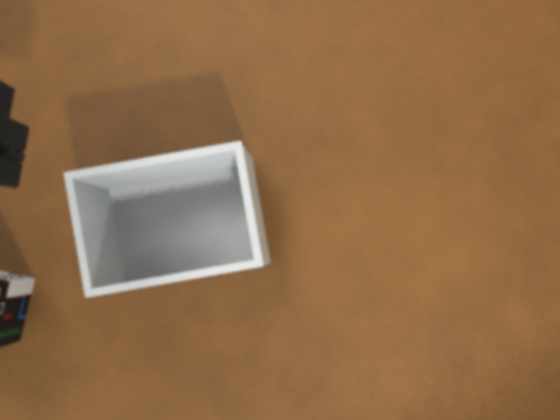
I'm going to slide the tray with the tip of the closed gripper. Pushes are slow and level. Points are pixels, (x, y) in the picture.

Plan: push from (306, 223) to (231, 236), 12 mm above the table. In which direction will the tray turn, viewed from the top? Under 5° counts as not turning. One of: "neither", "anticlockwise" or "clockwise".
clockwise
